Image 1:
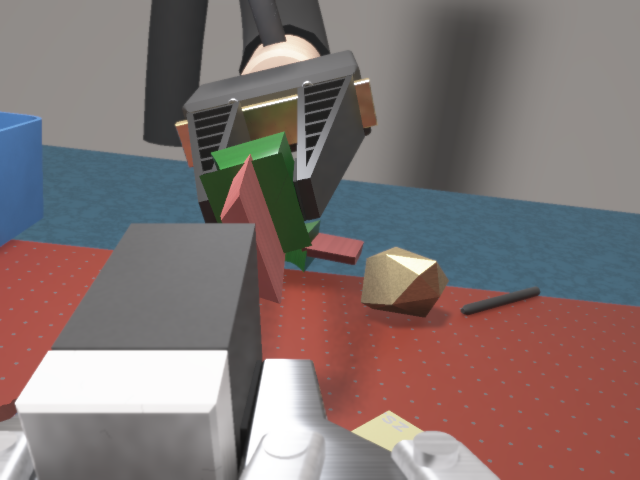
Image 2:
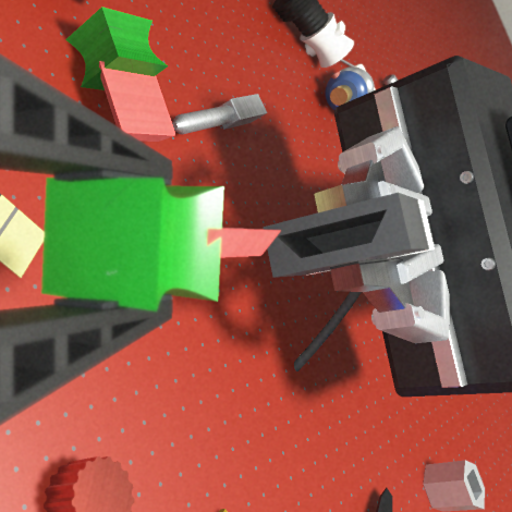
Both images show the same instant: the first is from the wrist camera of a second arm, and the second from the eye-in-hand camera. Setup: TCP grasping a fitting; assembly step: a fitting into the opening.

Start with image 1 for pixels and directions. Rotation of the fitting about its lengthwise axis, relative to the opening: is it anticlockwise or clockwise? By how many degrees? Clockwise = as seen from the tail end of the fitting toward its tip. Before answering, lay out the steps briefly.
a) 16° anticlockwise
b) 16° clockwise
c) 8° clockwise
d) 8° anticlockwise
Across its tip, its midline runs from (236, 258) to (260, 251)
Matched to the opening, that would run from (235, 255) to (260, 255)
So it's rolled about 16° clockwise
So: b
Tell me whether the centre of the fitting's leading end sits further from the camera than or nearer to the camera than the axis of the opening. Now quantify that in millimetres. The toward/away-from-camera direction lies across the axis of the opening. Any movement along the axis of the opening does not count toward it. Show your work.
Image 1: tip at (248, 255), opening at (206, 353)
Image 2: tip at (225, 239), opening at (332, 237)
Let g be the gap along the axis, d the offset away from image 1's camera, and s the offset to the right in image 1
s ≈ 3.2 mm
In image 1 it looks 25.4 mm out along the axis: 0.63 g - 0.78 d + 0.02 s = 25.4
In image 2 it looks 27.0 mm out along the axis: 0.32 g + 0.8 d + 0.51 s = 27.0
Solving: g = 53.2 mm, d = 10.4 mm
So: Further, 10.4 mm
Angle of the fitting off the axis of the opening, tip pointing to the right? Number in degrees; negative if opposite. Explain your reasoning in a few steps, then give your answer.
Tip at (248, 255)
50 mm back along its center line: (262, 185)
If it were straight, that would be at (264, 180)
The difference has a component of 0.8 px to the left
At about 3.14 px/mm, that's 0.8 / 3.14 = 0.3 mm
Its tail end leans asin(0.3 / 50) = 0° that way
So: 0
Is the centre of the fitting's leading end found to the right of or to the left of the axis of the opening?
Right
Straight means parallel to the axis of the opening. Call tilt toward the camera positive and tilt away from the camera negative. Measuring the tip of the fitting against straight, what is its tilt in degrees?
+2°
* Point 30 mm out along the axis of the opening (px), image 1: (231, 262)
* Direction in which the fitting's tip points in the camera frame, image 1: [0.01, 0.42, -0.91]
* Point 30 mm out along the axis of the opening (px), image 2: (297, 234)
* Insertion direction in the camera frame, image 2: [0.54, 0.02, 0.84]
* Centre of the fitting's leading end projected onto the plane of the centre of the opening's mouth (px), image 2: (300, 243)
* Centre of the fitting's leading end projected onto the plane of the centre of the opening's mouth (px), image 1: (214, 405)
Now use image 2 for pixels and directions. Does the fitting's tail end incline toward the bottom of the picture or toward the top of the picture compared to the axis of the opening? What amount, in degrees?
Down, 1°
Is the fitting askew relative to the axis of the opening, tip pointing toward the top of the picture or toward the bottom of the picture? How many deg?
Up, 1°
